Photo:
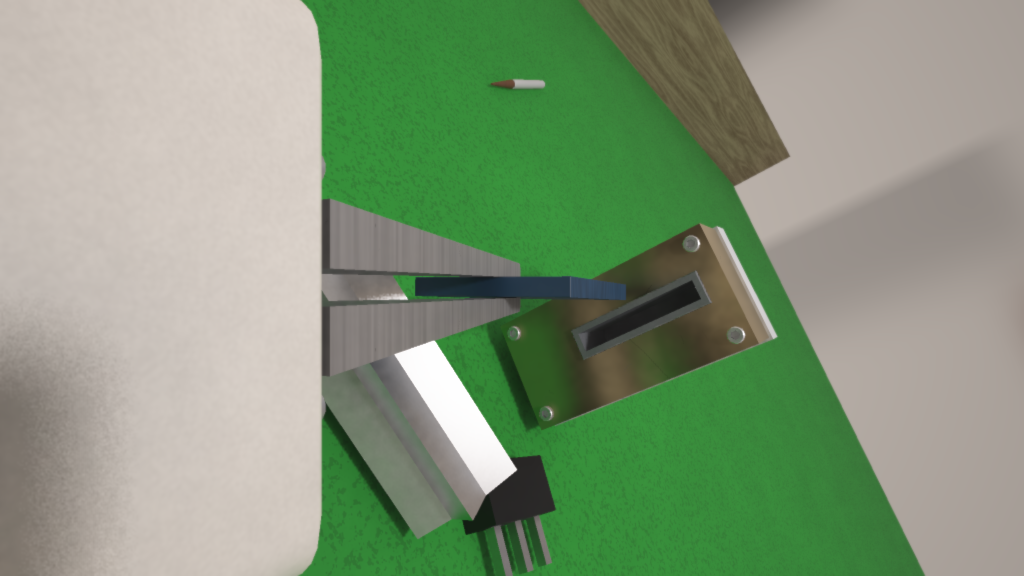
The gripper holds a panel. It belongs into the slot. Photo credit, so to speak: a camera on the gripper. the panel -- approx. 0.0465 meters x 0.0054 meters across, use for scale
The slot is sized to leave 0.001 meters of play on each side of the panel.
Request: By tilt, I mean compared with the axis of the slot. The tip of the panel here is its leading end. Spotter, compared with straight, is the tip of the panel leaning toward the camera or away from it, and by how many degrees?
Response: Away from the camera, 6.6°
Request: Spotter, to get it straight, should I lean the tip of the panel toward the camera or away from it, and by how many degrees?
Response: Toward the camera, 6.6°
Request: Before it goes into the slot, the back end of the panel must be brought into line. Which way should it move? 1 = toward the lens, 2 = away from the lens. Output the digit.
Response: 2
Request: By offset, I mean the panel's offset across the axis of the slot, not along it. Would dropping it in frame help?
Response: Yes
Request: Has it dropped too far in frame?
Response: No
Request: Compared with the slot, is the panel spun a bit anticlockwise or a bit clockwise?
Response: clockwise
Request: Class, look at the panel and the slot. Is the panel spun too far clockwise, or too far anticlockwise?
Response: clockwise
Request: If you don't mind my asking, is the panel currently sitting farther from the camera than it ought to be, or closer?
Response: farther
